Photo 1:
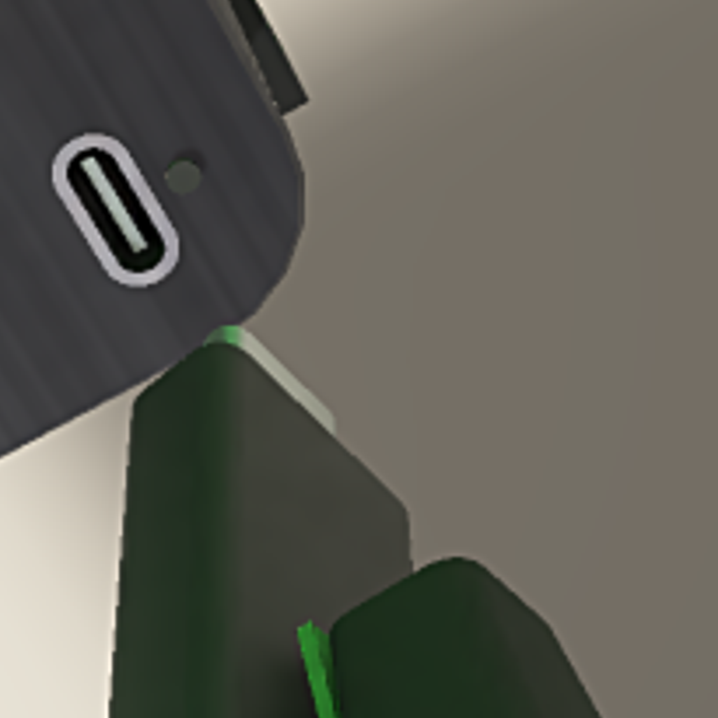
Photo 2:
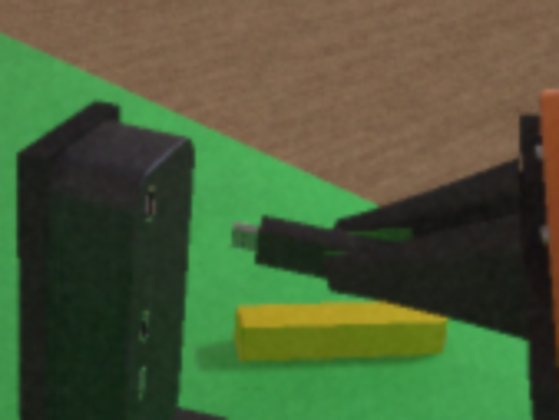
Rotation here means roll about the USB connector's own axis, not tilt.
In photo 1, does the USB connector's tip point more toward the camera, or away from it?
away

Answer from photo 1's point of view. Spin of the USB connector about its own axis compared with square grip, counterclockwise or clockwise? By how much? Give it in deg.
counterclockwise, 5 degrees

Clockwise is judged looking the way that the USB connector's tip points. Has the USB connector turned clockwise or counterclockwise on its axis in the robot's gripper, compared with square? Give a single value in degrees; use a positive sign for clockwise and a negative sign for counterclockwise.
-5

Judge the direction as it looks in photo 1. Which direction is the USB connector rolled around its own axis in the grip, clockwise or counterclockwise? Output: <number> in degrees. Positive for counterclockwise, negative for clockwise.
5
